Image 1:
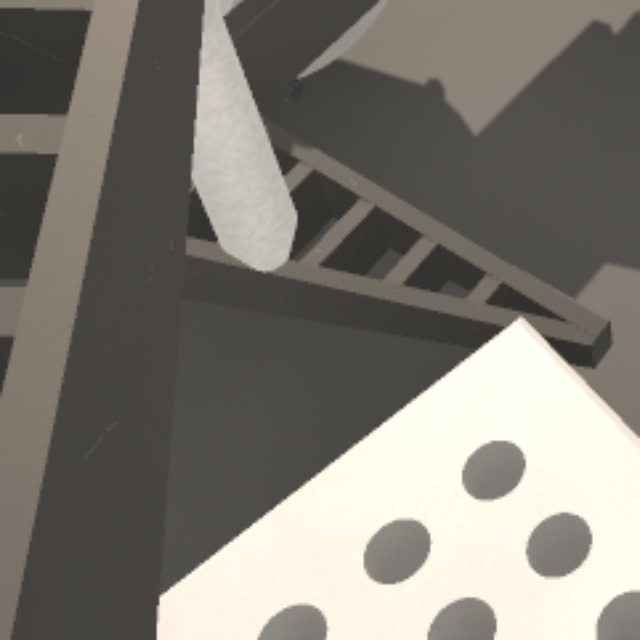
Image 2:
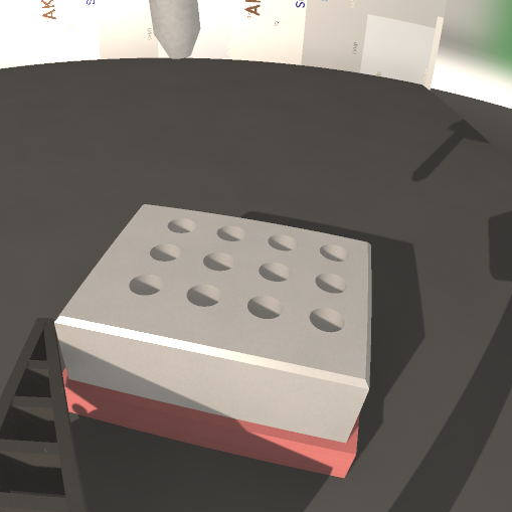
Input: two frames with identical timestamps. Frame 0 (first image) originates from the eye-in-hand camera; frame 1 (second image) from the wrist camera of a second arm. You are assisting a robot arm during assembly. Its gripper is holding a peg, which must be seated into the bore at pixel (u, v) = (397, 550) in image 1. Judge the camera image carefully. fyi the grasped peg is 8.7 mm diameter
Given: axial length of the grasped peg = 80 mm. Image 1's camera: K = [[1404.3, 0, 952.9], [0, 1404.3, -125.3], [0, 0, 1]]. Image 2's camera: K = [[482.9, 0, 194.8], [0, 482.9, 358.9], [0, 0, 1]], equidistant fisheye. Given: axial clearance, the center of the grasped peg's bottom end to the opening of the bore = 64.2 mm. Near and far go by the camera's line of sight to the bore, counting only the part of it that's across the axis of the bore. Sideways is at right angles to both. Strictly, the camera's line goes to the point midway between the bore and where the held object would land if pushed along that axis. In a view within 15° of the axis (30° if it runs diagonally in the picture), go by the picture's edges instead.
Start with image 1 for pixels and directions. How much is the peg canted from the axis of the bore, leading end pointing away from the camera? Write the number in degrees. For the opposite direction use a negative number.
-7
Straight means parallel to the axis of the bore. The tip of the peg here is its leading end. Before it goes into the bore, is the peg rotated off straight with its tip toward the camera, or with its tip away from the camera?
It's rotated with its tip toward the camera.
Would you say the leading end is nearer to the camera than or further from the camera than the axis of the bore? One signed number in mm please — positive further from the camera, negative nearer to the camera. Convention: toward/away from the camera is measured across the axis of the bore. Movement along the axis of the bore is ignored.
8
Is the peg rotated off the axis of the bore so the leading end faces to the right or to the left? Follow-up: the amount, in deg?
Left, 3 degrees
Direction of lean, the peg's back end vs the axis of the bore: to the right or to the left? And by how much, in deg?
Right, 3 degrees
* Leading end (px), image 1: [270, 258]
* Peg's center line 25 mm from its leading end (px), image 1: [209, 106]
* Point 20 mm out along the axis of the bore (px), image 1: [364, 489]
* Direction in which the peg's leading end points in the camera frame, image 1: [0.00, 0.83, 0.56]
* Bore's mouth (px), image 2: [204, 295]
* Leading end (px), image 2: [180, 55]
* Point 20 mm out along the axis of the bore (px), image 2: [205, 231]
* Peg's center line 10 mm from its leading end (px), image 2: [174, 6]
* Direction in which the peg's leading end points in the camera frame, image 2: [0.10, 0.62, 0.78]
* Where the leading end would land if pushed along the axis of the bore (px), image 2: [182, 310]
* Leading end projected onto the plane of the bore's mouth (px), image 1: [392, 496]
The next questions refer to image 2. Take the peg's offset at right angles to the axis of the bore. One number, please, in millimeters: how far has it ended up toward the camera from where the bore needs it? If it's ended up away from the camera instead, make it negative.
+6 mm
